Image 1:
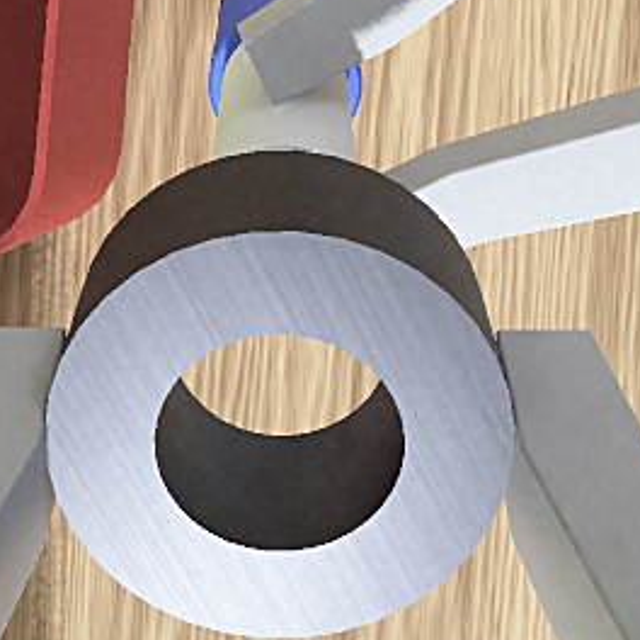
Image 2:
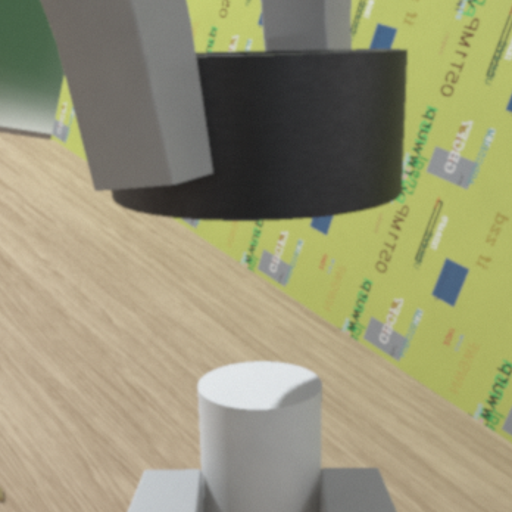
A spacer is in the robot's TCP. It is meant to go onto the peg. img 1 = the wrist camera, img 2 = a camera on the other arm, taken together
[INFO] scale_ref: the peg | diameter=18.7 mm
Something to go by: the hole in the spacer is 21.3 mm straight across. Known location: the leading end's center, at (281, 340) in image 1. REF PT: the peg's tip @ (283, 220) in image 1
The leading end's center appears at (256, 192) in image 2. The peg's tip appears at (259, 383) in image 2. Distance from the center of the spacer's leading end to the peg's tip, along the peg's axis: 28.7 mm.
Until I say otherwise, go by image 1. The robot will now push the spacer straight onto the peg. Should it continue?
Yes. It's lined up and straight, so push it straight on.
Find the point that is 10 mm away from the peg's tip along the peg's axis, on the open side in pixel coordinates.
(282, 257)
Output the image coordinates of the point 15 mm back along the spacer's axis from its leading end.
(279, 424)
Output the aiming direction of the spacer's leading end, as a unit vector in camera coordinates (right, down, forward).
[0.01, -0.34, 0.94]
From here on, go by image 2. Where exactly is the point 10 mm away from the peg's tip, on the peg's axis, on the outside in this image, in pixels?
(258, 320)
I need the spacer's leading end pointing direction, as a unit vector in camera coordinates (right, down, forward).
[0.02, 0.94, 0.34]
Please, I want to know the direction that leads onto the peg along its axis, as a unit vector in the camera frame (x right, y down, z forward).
[0.02, 0.94, 0.34]
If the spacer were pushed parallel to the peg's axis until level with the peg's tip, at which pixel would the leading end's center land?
(259, 383)
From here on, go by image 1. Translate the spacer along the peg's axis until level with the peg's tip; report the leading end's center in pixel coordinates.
(283, 220)
